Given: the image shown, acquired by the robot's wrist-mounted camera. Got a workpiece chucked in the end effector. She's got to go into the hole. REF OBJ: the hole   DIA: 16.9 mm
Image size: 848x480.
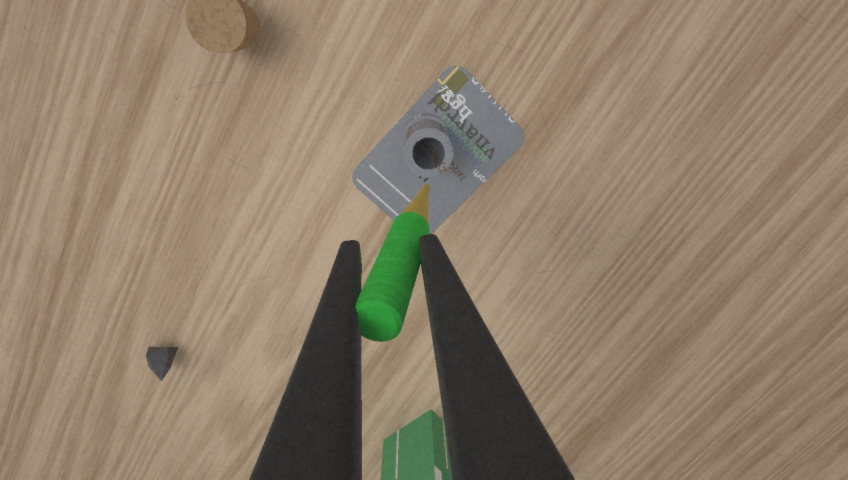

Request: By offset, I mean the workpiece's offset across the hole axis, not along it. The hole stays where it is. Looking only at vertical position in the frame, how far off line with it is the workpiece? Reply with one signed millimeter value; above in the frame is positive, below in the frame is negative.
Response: +3 mm

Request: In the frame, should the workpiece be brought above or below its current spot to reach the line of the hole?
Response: Below

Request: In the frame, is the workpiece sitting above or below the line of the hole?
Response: Above

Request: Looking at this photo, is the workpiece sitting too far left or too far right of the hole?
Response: It's sitting too far left.

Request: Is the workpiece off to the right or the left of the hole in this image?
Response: The left

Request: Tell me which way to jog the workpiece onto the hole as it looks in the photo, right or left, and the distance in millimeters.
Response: Right, 3 millimeters

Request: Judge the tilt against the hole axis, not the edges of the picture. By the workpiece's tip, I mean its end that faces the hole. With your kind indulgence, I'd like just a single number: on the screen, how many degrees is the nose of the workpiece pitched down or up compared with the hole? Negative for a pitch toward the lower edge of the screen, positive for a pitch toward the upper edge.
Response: +6°

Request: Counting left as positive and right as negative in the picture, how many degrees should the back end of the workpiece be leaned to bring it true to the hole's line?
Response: -10°

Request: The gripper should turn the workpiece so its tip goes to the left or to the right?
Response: So the tip goes to the left.
